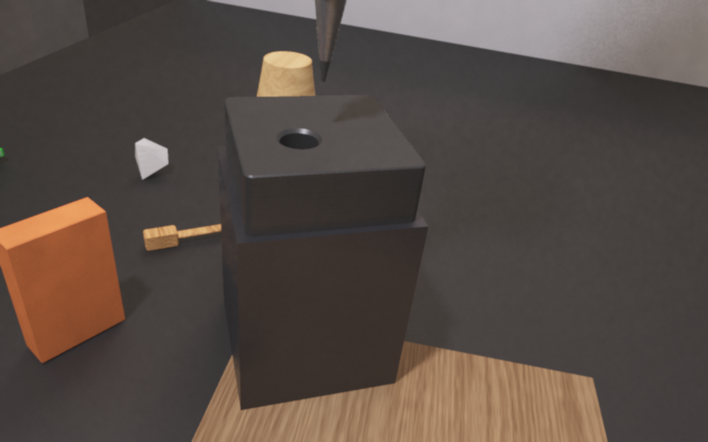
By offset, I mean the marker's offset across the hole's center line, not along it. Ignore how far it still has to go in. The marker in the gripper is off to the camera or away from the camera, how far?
Away from the camera, 12.7 mm.

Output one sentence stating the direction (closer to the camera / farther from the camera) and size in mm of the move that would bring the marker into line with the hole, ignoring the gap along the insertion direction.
Move it 12.7 mm closer to the camera.

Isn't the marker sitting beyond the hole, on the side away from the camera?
Yes

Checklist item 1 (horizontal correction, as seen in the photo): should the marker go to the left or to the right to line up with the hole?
Left

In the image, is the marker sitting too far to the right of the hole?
Yes

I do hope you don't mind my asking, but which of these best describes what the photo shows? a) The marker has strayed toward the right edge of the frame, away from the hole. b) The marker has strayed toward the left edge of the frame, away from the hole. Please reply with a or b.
a
